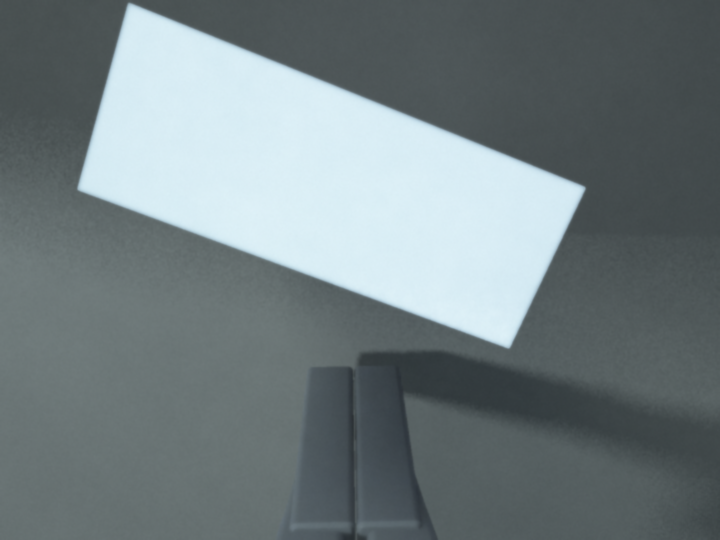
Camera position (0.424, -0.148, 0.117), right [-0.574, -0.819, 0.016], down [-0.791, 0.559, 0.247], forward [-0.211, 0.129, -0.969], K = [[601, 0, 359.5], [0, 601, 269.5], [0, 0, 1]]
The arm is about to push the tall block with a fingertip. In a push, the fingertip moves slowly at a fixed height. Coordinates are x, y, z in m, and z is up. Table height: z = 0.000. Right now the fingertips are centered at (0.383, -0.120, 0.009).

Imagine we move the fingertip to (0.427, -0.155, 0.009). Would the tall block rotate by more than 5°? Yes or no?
Yes

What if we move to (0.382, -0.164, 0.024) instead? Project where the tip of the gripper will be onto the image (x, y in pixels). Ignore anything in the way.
(581, 277)

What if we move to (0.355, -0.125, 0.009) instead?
(454, 468)
